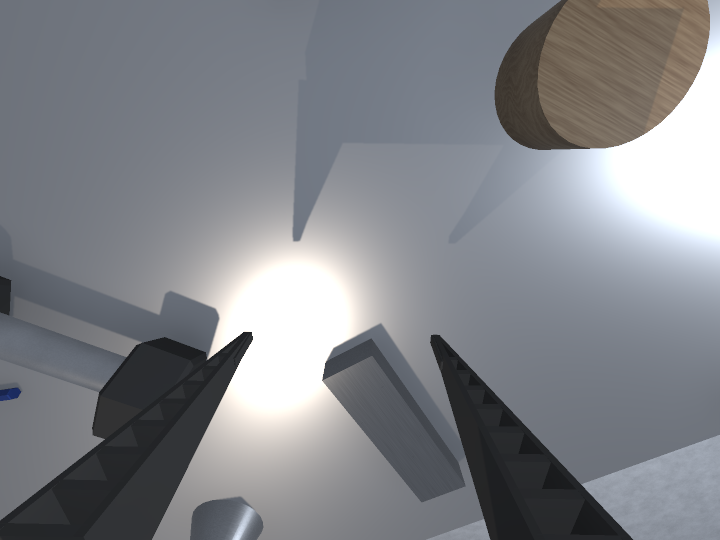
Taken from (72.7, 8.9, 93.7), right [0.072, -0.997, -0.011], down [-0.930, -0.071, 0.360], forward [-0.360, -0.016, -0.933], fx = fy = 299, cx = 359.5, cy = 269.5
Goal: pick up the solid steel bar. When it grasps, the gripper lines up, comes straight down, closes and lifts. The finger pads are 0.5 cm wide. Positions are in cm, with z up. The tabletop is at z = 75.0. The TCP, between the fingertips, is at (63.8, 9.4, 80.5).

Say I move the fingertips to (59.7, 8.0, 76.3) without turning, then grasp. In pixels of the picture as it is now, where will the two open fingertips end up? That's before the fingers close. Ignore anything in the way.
(296, 352) and (428, 354)

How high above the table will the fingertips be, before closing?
1.3 cm

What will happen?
It slips out as the fingers close.

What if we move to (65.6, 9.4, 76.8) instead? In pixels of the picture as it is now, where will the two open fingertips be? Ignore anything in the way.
(272, 277) and (422, 279)

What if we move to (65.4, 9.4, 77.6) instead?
(268, 285) and (424, 288)

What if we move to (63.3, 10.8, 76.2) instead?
(254, 304) and (393, 306)

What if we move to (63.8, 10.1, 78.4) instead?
(252, 314) and (410, 316)
